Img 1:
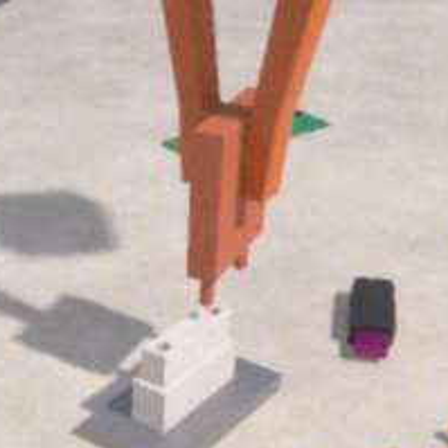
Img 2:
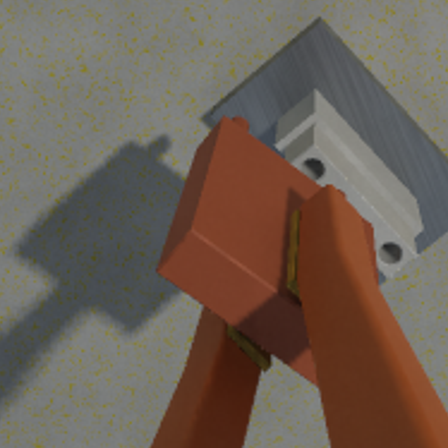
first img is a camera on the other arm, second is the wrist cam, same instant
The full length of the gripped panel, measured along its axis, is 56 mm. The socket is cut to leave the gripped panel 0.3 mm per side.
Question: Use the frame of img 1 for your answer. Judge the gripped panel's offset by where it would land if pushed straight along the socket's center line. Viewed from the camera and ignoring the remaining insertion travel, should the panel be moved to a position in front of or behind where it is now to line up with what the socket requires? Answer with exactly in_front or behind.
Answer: in_front
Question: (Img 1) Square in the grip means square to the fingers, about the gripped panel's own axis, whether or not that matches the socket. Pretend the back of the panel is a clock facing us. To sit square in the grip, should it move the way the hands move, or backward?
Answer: It should move the way the hands move, 10.7°.
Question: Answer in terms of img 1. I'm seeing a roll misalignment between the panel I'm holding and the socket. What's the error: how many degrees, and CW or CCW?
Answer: 10.7° CCW
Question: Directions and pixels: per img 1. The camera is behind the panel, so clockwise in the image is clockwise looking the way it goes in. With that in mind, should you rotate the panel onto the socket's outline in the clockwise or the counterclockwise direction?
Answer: Rotate it in the clockwise direction.
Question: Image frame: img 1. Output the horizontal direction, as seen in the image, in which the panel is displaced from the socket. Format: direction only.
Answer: right
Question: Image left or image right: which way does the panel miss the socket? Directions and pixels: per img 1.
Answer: Image right
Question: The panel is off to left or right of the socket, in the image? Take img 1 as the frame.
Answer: Right
